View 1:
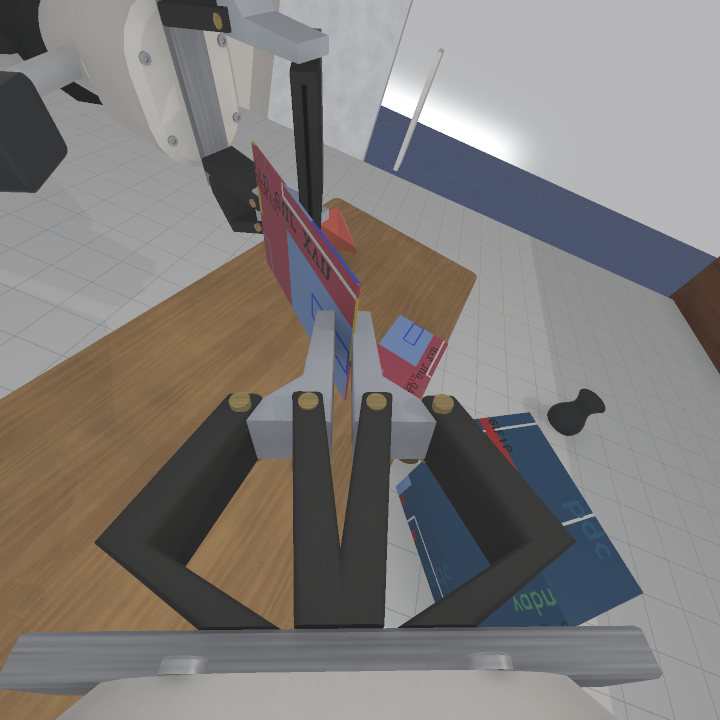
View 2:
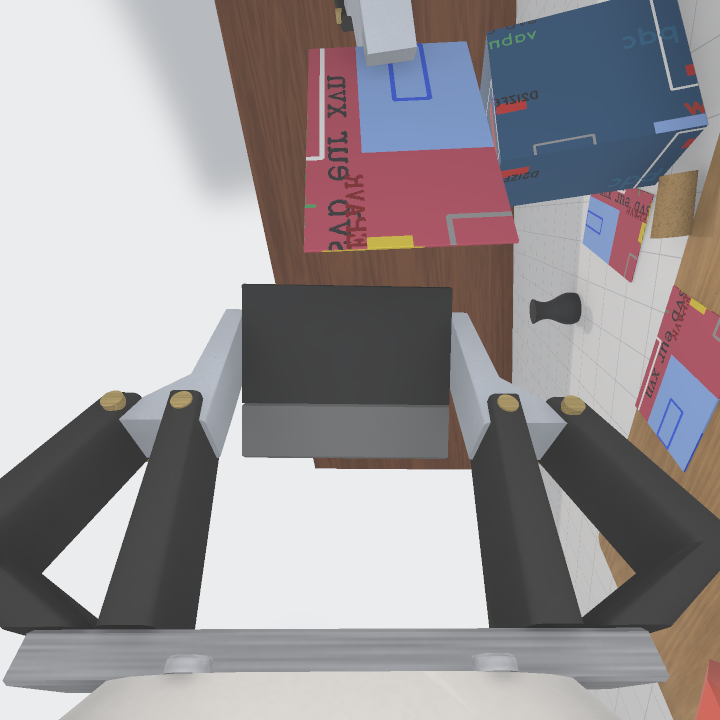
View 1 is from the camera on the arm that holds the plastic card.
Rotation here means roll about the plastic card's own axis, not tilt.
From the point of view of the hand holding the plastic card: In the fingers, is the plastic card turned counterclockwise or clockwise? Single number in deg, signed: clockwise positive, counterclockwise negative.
3
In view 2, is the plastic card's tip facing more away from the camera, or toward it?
toward
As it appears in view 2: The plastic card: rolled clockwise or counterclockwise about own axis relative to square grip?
counterclockwise
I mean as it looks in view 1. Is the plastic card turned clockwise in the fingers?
yes
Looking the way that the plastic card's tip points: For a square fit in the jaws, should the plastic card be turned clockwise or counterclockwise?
counterclockwise
